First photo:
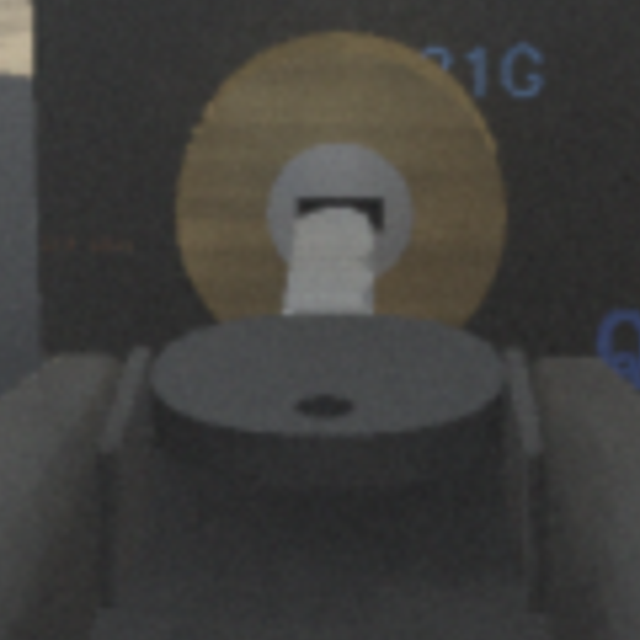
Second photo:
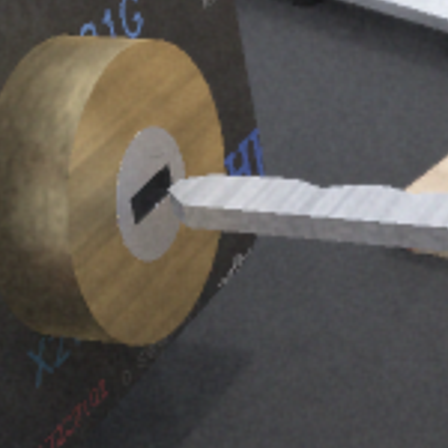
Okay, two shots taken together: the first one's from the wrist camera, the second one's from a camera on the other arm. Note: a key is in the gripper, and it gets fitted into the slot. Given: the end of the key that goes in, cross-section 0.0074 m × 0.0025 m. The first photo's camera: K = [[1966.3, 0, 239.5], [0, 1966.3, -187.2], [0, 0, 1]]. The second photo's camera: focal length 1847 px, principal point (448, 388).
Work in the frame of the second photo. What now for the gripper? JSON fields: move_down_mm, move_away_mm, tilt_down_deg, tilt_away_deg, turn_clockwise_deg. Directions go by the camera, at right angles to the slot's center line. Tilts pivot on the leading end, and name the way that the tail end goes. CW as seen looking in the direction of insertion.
{"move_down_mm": 0.0, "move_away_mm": 0.0, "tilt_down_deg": 0, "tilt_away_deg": 0, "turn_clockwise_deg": 0}

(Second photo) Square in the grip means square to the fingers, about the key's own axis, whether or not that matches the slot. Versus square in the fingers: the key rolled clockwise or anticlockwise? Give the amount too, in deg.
0°
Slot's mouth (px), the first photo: (340, 214)
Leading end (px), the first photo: (339, 222)
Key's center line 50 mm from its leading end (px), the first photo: (325, 432)
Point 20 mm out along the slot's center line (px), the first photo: (335, 280)
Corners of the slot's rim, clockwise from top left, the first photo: (296, 198), (383, 198), (383, 230), (297, 230)
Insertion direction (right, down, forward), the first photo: [0.07, -0.07, 1.00]
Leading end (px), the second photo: (175, 196)
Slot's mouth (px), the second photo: (151, 194)
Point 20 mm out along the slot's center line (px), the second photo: (333, 209)
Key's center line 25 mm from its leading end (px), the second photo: (408, 215)
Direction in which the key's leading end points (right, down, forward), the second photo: [-0.93, -0.11, 0.36]
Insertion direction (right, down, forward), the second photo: [-0.93, -0.11, 0.36]
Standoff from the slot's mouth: 2.7 mm
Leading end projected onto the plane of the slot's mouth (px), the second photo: (151, 194)
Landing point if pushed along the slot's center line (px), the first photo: (340, 214)

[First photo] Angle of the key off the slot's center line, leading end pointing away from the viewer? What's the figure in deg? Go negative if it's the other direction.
0
